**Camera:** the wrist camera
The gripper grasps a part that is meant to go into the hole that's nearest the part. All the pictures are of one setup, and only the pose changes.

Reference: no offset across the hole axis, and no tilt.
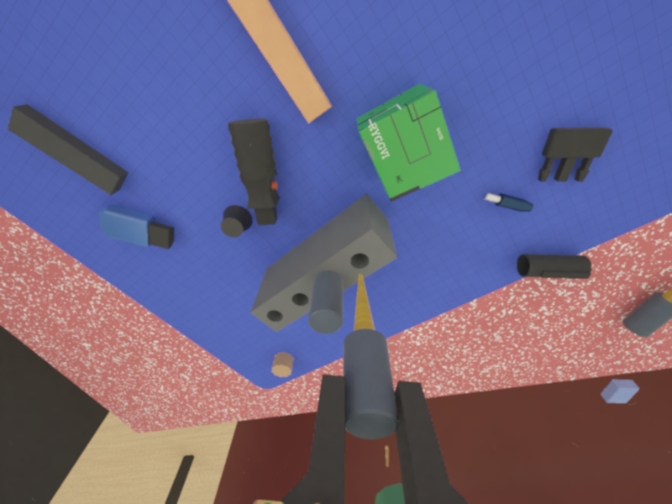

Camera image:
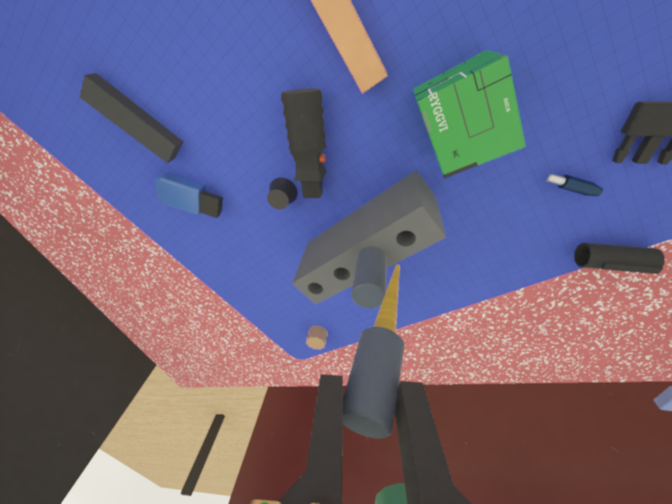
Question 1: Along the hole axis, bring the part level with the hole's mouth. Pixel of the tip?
[397, 241]
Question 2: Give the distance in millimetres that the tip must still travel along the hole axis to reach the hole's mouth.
24.5 mm

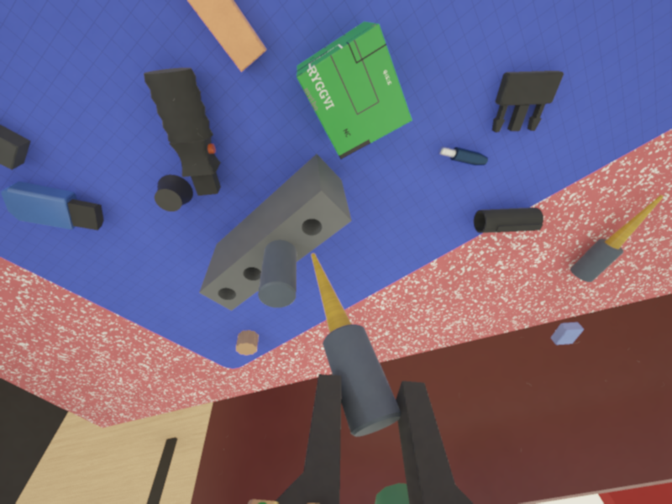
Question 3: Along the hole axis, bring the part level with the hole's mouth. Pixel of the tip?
[311, 234]
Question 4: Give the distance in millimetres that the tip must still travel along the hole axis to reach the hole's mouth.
19.2 mm

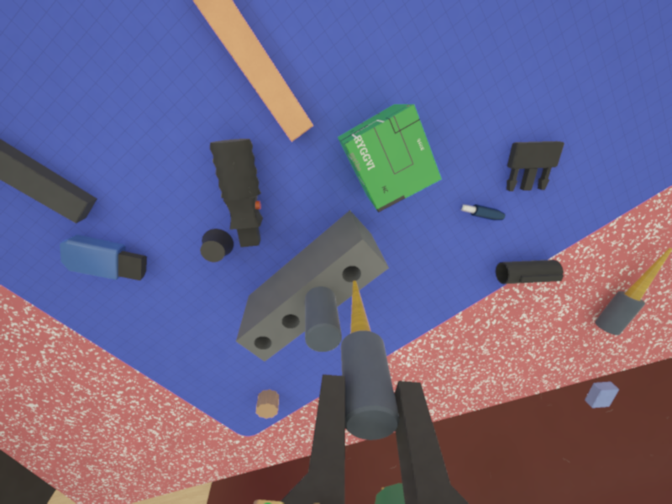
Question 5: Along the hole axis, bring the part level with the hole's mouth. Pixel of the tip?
[352, 276]
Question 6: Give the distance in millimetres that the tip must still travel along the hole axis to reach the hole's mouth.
7.1 mm

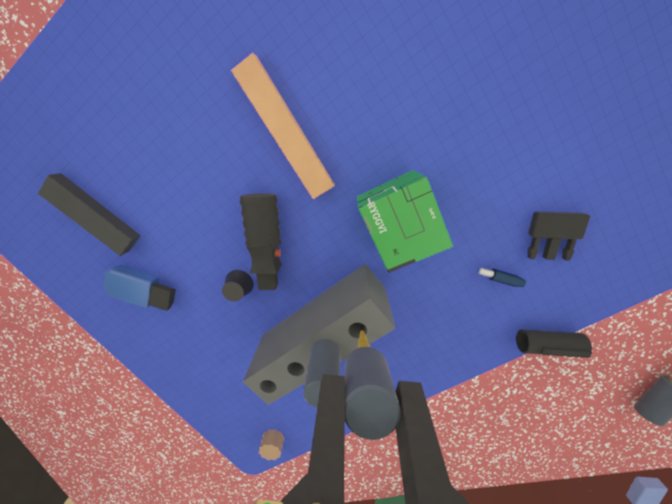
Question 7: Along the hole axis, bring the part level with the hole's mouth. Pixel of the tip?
[362, 331]
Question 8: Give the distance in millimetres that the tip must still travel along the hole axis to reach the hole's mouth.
1.3 mm

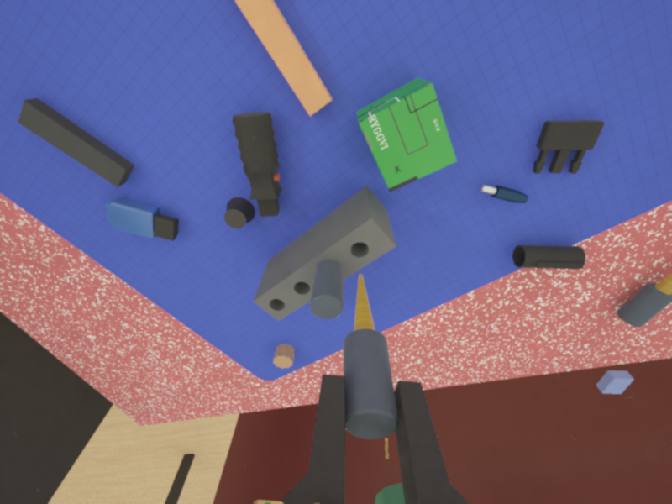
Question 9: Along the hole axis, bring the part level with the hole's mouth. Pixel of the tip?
[359, 253]
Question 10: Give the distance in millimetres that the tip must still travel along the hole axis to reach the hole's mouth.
23.6 mm

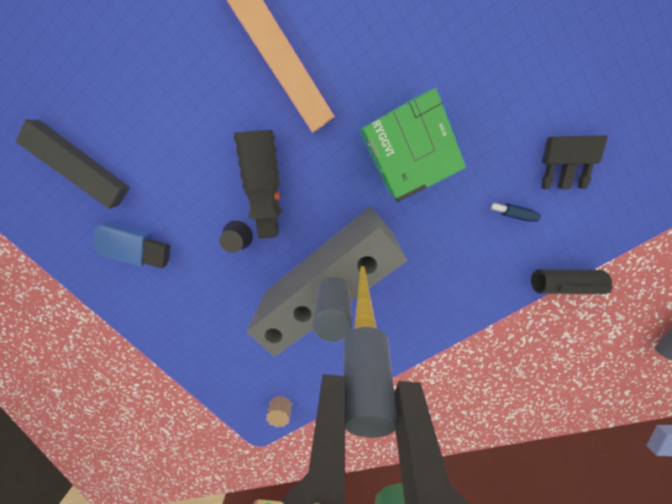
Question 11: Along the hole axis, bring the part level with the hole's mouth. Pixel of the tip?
[362, 265]
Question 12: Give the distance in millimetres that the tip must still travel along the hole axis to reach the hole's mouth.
3.0 mm

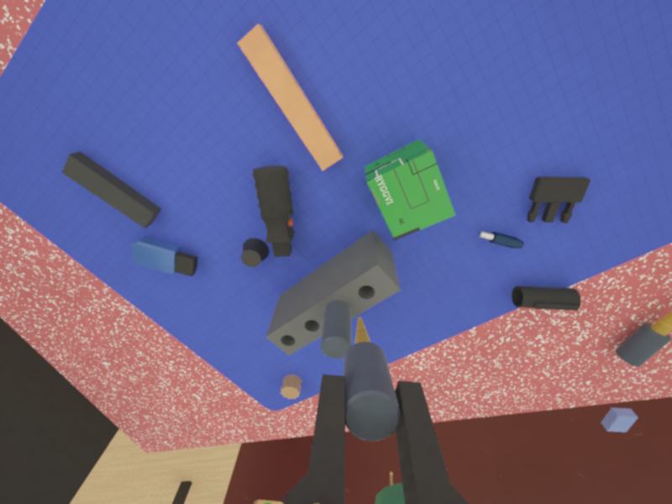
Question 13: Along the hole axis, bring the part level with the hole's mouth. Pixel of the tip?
[358, 291]
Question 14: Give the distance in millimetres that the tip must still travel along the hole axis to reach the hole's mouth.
27.7 mm
